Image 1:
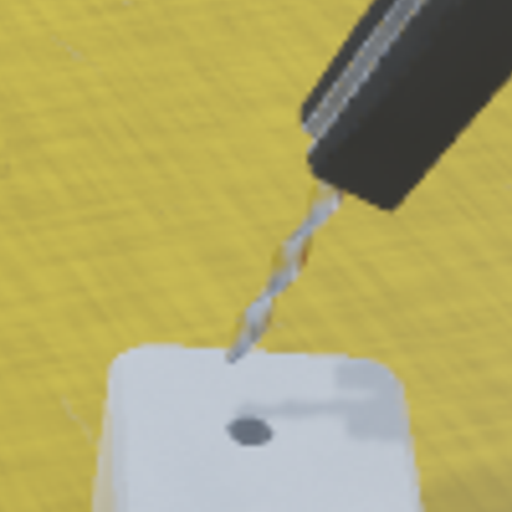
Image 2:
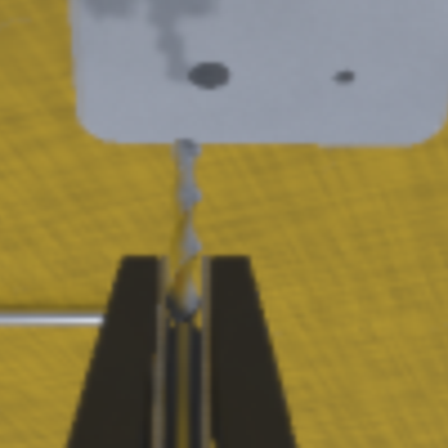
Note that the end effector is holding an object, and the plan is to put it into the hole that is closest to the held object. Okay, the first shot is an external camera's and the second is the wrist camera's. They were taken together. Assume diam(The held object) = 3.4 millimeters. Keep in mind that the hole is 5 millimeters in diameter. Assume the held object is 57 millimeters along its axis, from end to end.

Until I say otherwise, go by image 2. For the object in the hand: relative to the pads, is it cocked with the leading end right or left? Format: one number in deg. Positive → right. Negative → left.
0

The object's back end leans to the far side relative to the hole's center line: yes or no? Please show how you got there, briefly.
If it were straight, the object would be seen about 54° from end-on
It's seen about 36° from end-on
Its back end leans 54 - 36 = 18° to the near side, so its leading end points to the far side
Answer: no

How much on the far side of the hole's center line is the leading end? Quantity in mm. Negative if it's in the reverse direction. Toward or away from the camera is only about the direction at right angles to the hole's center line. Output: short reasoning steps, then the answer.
Image 2: leading end at (187, 145), hole at (209, 75)
Image 1: leading end at (233, 355), hole at (249, 431)
Let g be the gap along the axis, d the offset away from image 2's camera, and s the offset to the right in image 2
s ≈ -2.6 mm
In image 2 it looks 7.8 mm out along the axis: 0.78 g + 0.63 d + 0.01 s = 7.8
In image 1 it looks -3.0 mm across the axis (right is positive): -0.98 d + 0.19 s = -3.0
Solving: g = 8.0 mm, d = 2.6 mm
Answer: 2.6

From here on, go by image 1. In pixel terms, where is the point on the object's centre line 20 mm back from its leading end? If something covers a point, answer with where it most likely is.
(319, 206)

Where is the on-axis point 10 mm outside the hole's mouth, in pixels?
(262, 356)

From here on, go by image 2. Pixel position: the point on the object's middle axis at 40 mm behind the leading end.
(184, 394)

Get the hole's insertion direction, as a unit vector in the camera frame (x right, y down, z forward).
[-0.01, -0.87, 0.49]

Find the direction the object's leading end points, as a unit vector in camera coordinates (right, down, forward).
[0.00, -0.67, 0.74]

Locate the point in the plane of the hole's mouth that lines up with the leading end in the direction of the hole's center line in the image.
(187, 89)

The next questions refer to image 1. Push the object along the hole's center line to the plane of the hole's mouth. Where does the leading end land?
(223, 415)

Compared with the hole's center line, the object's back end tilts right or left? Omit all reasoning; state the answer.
right
